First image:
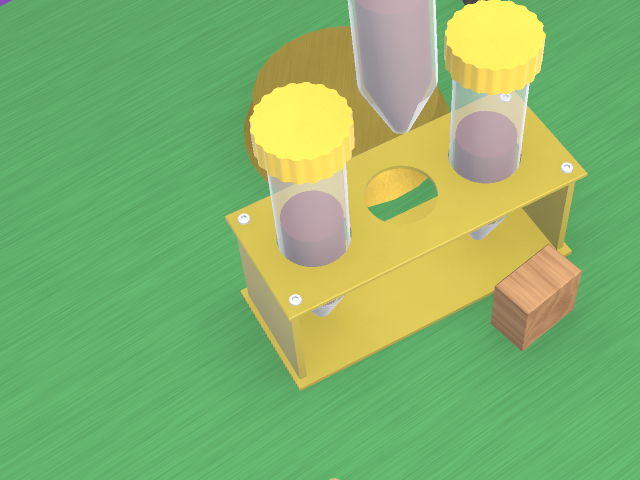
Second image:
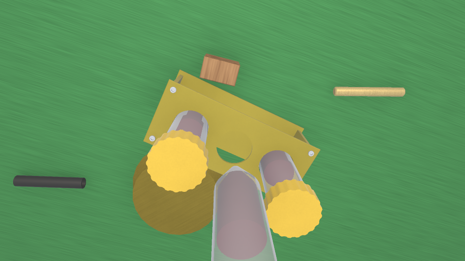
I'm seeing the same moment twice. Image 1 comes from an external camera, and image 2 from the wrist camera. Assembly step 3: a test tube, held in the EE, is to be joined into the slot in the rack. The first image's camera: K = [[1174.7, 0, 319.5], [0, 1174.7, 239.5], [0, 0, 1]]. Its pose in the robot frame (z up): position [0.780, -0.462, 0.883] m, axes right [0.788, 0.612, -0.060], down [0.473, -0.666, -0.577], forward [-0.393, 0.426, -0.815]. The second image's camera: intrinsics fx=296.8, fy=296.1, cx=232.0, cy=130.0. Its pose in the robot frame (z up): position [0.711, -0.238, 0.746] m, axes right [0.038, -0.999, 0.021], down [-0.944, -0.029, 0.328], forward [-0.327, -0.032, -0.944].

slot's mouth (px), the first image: [400, 194]
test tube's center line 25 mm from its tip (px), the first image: [397, 76]
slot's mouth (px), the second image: [234, 147]
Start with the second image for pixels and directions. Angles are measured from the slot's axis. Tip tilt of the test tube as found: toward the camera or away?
As found, the tip is tilted 3° toward the camera.
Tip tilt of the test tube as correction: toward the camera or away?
As correction, the tip should be tilted 3° away from the camera.
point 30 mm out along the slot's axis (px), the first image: [400, 142]
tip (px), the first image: [401, 126]
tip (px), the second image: [235, 170]
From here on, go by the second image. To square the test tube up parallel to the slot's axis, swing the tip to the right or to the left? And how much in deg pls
1 deg right
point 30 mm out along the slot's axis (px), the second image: [235, 164]
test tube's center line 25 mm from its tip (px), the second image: [237, 192]
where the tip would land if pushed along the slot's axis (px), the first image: [401, 193]
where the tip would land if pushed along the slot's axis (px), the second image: [233, 147]
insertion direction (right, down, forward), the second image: [-0.02, -0.33, 0.94]
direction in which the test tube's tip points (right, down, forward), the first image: [0.10, 0.59, 0.80]
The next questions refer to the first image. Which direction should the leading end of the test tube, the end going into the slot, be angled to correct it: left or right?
left
